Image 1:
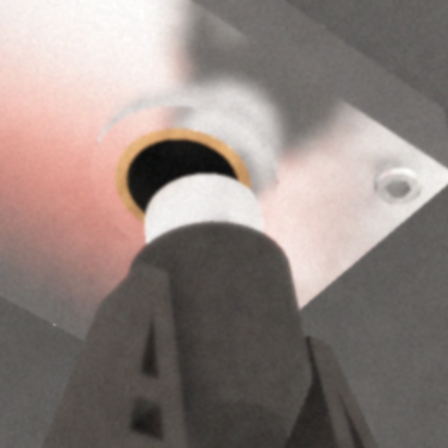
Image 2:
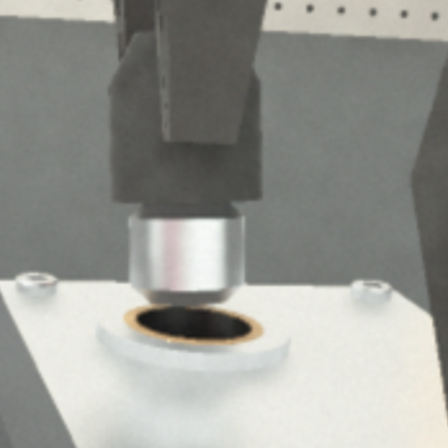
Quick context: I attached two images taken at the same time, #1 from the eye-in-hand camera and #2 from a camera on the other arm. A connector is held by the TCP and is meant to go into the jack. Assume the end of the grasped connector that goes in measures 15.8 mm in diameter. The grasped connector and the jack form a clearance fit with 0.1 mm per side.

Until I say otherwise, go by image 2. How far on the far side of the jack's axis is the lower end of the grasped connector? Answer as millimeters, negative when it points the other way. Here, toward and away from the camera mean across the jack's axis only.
3.4
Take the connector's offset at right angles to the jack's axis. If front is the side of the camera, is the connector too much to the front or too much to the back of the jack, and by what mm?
Too much to the back, 3.4 mm.
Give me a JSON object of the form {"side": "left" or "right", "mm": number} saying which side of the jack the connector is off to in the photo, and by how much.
{"side": "left", "mm": 1.1}
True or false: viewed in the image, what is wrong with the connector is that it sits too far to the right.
False
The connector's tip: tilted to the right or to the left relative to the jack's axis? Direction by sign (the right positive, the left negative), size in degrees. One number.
5.9
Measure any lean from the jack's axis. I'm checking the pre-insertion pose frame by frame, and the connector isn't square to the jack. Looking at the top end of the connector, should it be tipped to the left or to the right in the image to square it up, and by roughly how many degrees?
To the right, about 5.9°
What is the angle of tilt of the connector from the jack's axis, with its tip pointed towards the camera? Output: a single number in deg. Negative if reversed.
8.5
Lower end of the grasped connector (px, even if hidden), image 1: (202, 206)
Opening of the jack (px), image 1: (182, 185)
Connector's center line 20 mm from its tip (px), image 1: (212, 317)
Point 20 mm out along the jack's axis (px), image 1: (161, 285)
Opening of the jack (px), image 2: (193, 323)
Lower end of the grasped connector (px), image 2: (187, 301)
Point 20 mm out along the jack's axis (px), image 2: (206, 179)
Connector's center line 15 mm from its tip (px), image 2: (186, 192)
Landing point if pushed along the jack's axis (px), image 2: (186, 315)
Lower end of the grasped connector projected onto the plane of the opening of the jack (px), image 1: (203, 197)
